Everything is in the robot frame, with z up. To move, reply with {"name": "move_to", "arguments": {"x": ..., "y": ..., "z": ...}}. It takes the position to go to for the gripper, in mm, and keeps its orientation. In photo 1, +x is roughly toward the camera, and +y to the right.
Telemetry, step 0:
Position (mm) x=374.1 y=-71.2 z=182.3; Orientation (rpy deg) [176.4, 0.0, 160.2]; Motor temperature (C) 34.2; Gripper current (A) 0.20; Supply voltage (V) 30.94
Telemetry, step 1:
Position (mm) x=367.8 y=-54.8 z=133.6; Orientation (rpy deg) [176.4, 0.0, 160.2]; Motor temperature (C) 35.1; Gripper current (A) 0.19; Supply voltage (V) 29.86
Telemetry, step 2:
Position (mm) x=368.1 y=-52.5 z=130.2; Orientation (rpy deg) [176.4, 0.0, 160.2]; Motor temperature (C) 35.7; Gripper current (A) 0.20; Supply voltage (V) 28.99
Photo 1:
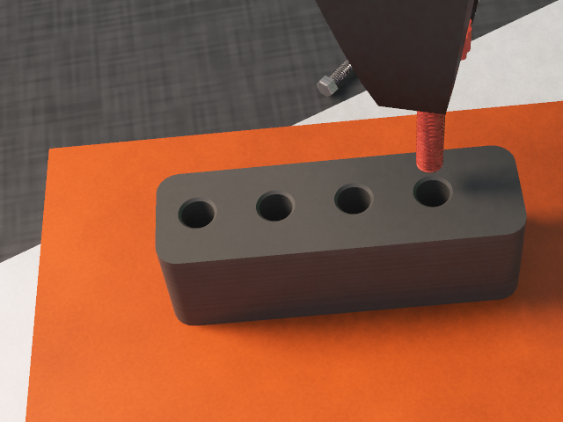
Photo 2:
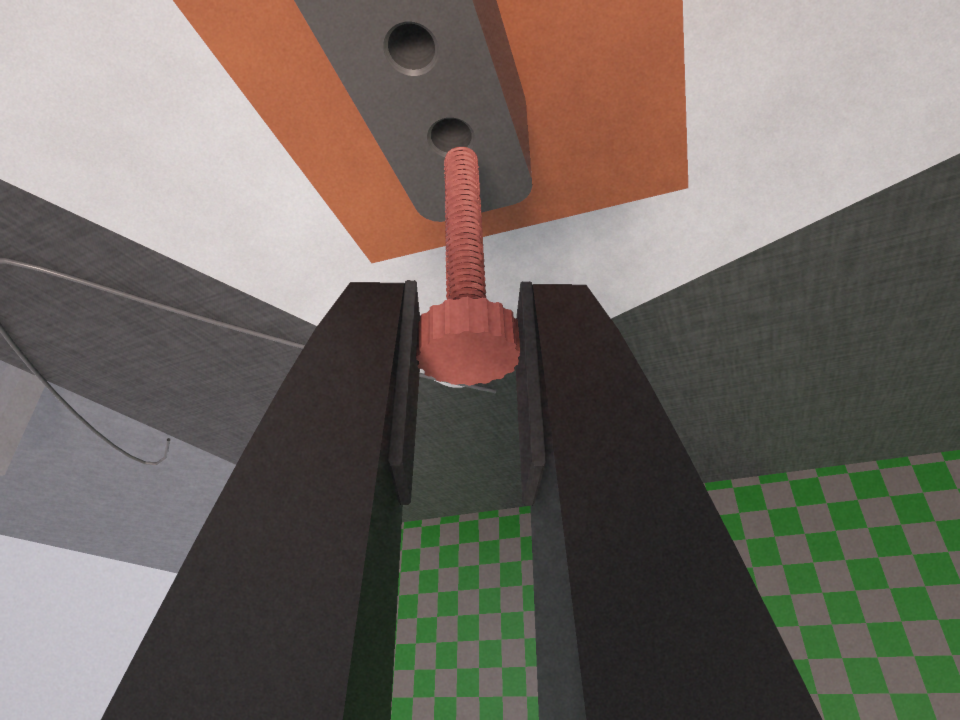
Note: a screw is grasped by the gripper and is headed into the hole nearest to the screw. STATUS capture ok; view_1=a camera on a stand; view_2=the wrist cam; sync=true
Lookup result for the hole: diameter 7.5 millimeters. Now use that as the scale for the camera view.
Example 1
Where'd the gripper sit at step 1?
x=367.8 y=-54.8 z=133.6
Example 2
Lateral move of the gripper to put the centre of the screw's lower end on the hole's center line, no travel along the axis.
{"name": "move_to", "arguments": {"x": 370.4, "y": -51.9, "z": 130.2}}
